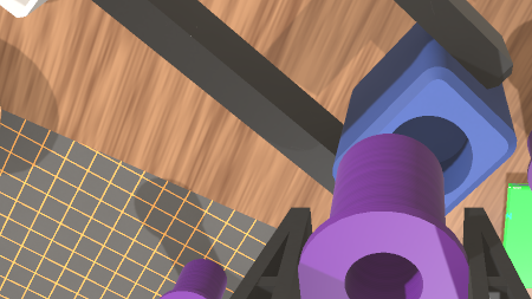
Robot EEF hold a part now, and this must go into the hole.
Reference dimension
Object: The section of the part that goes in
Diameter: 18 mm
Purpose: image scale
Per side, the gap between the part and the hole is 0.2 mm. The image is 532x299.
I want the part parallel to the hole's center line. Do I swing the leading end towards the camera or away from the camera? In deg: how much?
Away, 6°

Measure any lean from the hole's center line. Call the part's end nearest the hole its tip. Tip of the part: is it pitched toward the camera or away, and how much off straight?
Toward, 6°

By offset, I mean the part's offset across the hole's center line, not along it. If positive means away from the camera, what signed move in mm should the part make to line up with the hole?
+8.8 mm

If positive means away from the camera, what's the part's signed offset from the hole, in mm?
-8.8 mm

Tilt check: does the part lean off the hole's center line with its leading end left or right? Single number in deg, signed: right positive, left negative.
-1

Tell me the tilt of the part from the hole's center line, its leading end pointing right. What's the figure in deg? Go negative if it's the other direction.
-1

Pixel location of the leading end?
x=390, y=181

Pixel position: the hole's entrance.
x=428, y=157

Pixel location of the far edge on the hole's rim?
x=426, y=198

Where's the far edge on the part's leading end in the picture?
x=388, y=226

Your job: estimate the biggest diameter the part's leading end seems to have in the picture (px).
107 px

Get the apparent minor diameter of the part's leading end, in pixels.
92 px

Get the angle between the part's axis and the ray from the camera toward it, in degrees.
30°

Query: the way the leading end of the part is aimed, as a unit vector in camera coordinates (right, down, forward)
[0.00, -0.57, 0.82]

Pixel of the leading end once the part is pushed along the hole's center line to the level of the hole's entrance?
x=396, y=115

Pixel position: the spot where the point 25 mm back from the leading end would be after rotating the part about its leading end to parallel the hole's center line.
x=383, y=253
